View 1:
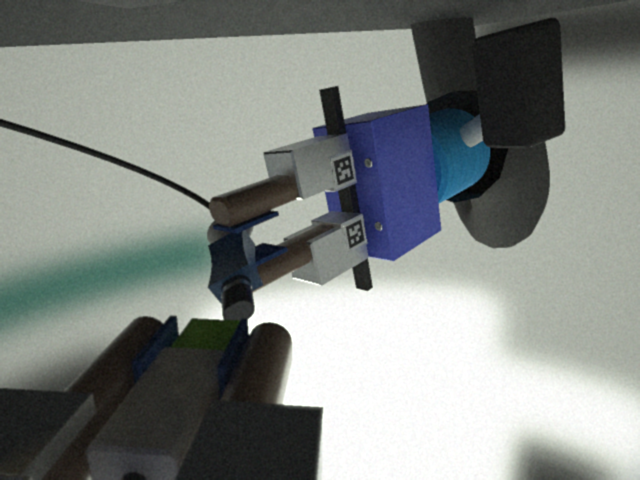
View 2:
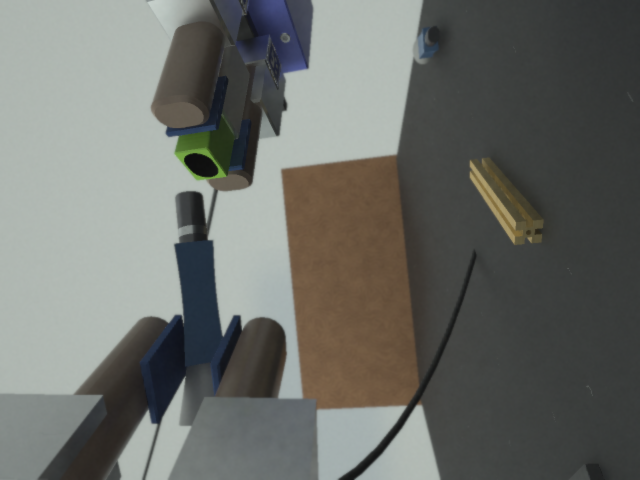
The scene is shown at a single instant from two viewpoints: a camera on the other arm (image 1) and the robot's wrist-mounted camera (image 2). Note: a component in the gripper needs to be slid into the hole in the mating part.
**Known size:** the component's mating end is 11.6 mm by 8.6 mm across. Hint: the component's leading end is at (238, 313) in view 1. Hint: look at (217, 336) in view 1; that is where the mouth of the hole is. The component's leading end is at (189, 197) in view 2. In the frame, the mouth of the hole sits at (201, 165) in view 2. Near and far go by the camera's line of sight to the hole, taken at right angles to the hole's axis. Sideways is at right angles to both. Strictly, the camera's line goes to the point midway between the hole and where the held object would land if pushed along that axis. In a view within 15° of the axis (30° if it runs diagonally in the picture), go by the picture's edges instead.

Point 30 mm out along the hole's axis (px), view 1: (241, 294)
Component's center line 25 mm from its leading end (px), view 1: (235, 275)
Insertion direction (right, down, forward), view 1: [-0.07, 0.32, -0.95]
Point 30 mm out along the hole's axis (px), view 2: (184, 243)
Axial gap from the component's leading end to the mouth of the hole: 15 mm
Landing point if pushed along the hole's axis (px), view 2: (197, 160)
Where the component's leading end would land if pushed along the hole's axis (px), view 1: (226, 336)
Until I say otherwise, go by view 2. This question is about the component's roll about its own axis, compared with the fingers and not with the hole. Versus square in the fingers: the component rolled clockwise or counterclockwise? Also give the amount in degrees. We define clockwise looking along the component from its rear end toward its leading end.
17.7 degrees clockwise
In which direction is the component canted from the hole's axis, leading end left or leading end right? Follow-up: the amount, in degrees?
16.6 degrees left
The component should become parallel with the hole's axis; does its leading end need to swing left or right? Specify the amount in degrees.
16.6 degrees right
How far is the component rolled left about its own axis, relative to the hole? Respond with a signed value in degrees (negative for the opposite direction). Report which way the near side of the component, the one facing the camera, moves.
-28.2
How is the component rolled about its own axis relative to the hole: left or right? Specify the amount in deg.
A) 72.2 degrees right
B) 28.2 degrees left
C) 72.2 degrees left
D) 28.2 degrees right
D
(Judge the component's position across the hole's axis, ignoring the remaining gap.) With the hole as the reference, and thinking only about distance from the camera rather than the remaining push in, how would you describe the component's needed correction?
Further from the camera
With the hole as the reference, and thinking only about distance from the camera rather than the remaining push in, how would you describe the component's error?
Closer to the camera than the target
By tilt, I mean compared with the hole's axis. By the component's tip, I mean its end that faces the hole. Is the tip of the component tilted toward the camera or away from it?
toward
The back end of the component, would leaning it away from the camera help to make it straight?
No
